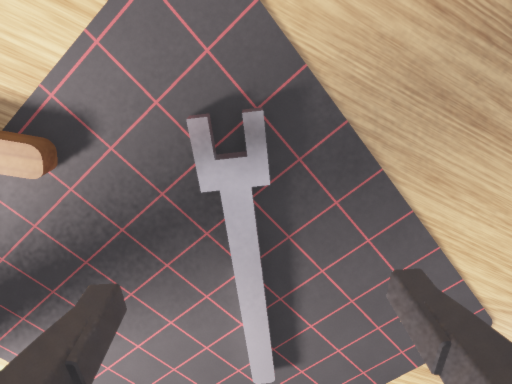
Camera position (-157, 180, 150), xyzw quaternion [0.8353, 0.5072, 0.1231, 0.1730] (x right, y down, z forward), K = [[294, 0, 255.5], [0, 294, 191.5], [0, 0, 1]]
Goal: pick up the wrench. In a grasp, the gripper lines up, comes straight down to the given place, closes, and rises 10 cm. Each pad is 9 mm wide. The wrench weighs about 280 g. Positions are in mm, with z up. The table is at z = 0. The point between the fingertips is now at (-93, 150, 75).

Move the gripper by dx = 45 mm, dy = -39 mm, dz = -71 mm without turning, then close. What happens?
It's held firmly, and lifts cleanly.
